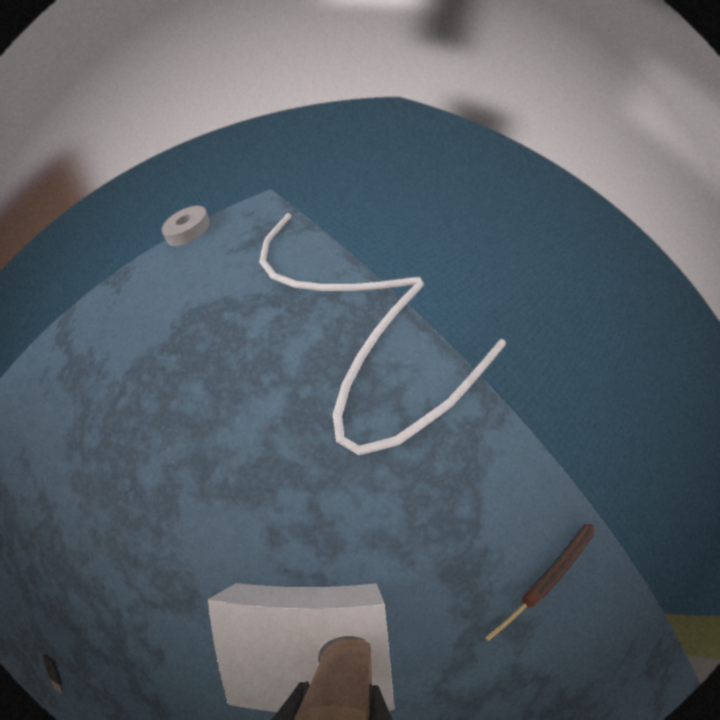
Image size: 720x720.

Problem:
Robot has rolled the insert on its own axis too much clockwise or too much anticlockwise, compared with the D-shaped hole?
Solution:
clockwise
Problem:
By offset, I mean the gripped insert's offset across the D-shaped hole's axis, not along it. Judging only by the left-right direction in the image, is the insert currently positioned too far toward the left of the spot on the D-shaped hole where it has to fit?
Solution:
No
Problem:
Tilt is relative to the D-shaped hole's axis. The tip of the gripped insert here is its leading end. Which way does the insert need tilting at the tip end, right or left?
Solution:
Left
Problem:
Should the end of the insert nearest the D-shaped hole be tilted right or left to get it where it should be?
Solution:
left
